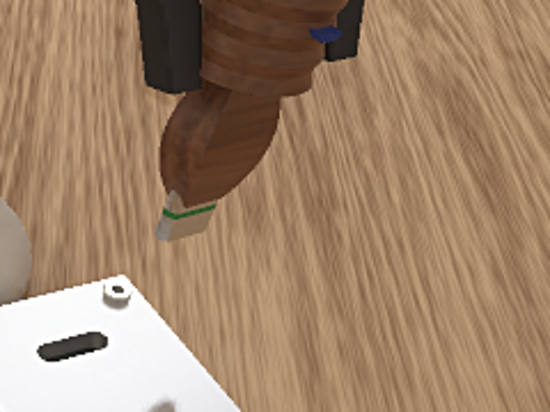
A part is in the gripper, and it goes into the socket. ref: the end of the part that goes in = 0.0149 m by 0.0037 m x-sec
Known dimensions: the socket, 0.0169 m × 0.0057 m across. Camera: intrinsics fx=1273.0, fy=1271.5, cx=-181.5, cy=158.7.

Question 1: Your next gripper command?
Swing the part's tail end 6° left and 9° toward the camera, pivoting on its bottom. Turn it 13° clockwise, as seen from its tail end. Move the part 16.0 mm left and 14.4 mm toward the camera. Then guide it straight in.
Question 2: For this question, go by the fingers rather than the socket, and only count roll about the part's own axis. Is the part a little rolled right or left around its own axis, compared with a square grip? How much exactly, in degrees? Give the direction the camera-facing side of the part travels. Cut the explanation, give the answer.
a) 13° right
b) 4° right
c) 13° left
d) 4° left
a
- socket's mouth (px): [73, 346]
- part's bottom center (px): [180, 232]
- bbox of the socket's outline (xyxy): [37, 331, 108, 362]
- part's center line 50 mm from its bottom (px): [267, 14]
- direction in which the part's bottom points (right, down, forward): [-0.19, 0.85, 0.49]
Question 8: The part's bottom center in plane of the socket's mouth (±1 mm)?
no
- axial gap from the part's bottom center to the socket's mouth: 25.5 mm
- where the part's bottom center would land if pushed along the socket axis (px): [157, 321]
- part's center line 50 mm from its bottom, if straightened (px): [234, 23]
